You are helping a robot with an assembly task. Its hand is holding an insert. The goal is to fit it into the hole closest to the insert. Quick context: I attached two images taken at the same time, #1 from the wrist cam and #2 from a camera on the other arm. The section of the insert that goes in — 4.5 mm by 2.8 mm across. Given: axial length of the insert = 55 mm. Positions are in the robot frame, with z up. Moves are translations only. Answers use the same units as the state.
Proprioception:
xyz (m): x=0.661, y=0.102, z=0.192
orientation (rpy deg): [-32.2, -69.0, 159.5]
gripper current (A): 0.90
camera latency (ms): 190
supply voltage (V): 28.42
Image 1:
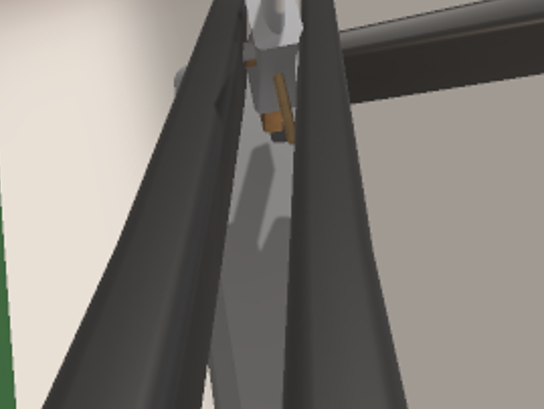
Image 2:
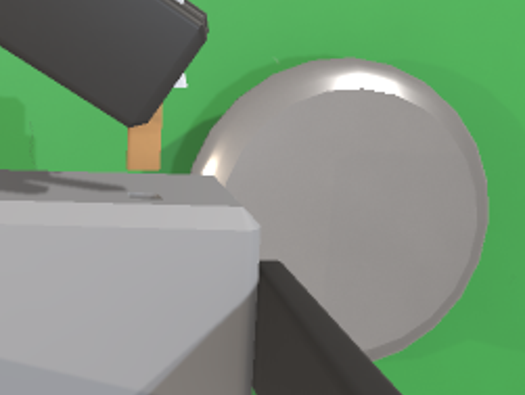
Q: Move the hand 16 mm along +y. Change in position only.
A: x=0.000, y=0.016, z=0.000
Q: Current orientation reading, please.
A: [-32.2, -69.0, 159.5]
